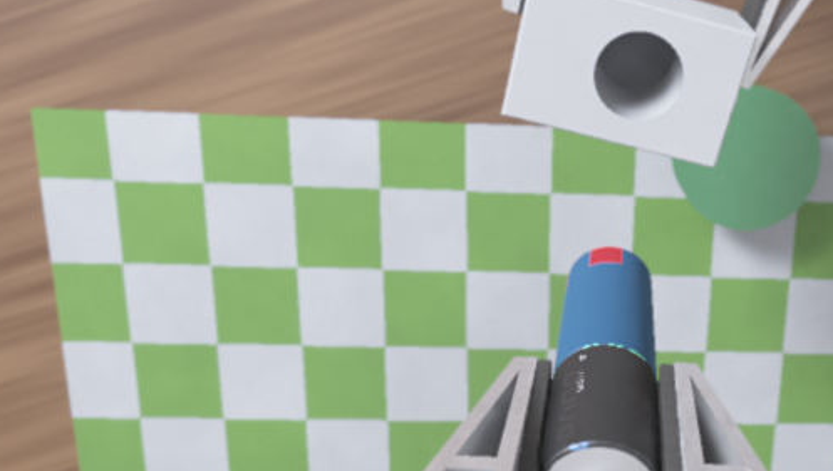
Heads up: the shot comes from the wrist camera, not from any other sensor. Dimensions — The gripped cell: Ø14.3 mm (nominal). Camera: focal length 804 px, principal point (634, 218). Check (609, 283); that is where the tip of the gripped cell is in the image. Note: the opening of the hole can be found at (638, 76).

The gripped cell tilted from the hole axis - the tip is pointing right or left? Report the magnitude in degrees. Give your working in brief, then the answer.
Tip at (609, 283)
30 mm back along its center line: (604, 388)
If it were straight, that would be at (607, 385)
The difference has a component of 2.7 px left
At about 7.43 px/mm, that's 2.7 / 7.43 = 0.4 mm
Its back end leans asin(0.4 / 30) = 1° that way, so its tip points right
Answer: Right, 1°

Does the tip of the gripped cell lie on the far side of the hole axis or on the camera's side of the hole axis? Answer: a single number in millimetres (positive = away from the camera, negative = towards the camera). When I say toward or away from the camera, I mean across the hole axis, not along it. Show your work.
Tip at (609, 283), hole at (638, 76)
Gap along the axis ≈ 29.4 mm
Pushed straight in, it lands at (611, 217)
Its miss has a component of 140.0 px away from the camera
Scale that way ≈ 4.88 px/mm
Offset = 140.0 / 4.88 = 28.7 mm
Answer: 28.7

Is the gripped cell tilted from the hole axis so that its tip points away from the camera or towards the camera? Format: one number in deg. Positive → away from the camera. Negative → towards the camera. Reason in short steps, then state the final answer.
If it were straight, the gripped cell would be seen about 27° from end-on
It's seen about 28° from end-on
Its back end leans 28 - 27 = 1° away from the camera, so its tip points towards the camera
Answer: -1

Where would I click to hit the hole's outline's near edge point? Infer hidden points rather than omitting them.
(638, 30)

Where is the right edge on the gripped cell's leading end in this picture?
(651, 282)

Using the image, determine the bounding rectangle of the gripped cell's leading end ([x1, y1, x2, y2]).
[567, 245, 651, 319]

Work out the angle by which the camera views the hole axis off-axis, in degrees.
13°

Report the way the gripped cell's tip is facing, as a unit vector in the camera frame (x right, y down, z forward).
[-0.01, -0.40, 0.92]
